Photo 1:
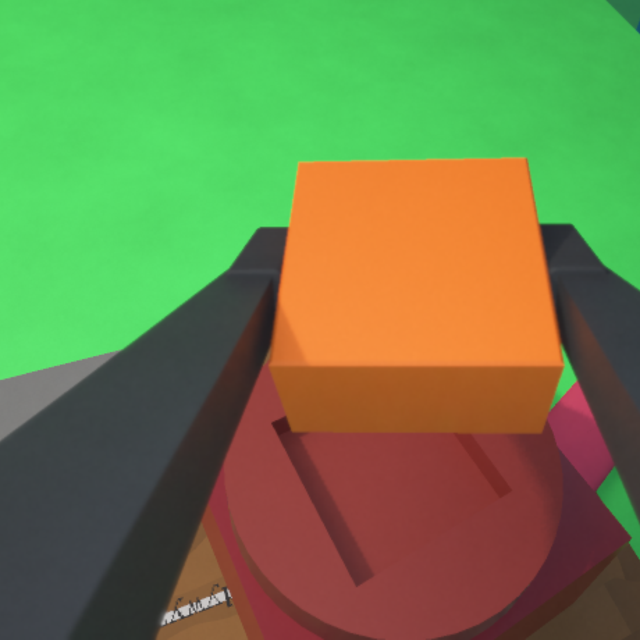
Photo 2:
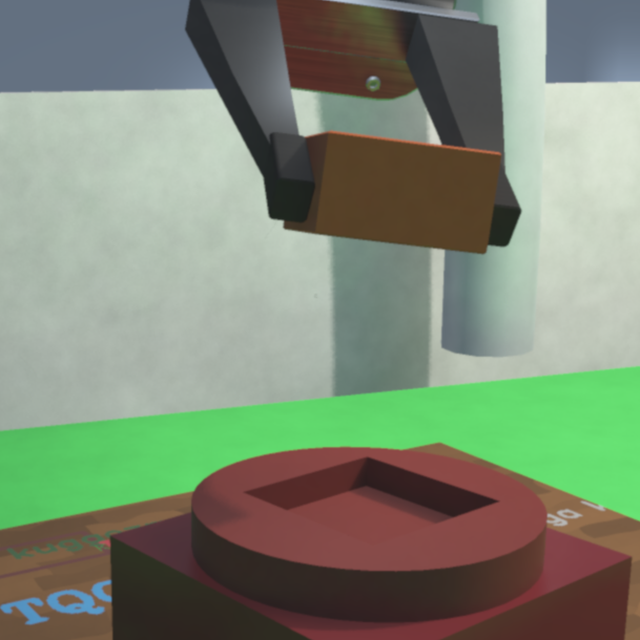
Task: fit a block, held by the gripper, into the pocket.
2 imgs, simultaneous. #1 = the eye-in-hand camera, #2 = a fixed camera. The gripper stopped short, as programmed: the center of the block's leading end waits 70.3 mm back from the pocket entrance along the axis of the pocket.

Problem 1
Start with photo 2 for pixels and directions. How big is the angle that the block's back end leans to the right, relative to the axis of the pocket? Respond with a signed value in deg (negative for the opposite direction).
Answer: +6
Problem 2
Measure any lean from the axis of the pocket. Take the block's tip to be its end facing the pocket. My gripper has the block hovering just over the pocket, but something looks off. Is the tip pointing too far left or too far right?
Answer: Too far left.
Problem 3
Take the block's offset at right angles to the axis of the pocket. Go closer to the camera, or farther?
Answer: Closer.
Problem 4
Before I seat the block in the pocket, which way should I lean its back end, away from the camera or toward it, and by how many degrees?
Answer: Toward the camera, by 8 degrees.
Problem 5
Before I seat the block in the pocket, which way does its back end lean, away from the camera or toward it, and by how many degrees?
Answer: Away from the camera, by 8 degrees.
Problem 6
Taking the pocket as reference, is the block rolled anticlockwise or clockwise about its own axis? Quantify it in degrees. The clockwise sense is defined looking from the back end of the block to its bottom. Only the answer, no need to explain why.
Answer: 32° clockwise
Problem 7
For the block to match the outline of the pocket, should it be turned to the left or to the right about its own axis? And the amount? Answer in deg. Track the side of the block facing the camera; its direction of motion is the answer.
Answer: 32° right
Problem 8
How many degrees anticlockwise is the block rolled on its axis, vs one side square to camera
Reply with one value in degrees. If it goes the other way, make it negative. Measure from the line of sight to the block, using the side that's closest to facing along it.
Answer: +15
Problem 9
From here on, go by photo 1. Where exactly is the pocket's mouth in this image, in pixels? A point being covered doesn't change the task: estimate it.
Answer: (389, 455)
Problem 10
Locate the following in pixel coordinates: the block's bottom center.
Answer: (414, 326)
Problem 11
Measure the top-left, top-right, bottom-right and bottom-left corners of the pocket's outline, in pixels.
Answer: (270, 422), (413, 356), (512, 490), (356, 587)
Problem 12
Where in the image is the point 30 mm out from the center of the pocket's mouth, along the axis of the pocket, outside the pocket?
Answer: (401, 399)
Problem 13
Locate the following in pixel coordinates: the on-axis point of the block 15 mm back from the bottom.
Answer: (413, 284)
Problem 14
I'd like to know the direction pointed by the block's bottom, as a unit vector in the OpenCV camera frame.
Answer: [0.05, 0.65, 0.75]
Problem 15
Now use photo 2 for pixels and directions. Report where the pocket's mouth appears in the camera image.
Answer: (369, 496)
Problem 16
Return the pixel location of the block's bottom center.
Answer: (378, 241)
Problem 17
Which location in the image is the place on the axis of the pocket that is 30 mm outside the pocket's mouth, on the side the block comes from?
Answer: (373, 393)
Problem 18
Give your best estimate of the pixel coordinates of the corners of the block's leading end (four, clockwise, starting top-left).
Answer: (284, 229), (431, 247), (483, 254), (316, 234)
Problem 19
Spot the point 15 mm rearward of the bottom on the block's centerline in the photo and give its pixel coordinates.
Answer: (386, 185)
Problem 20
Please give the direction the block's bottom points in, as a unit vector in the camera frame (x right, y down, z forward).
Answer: [-0.12, 0.98, 0.14]
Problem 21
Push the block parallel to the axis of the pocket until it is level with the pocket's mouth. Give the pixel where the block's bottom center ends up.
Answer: (370, 486)
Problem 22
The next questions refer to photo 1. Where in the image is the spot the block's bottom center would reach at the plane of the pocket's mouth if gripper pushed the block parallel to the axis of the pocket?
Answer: (381, 483)
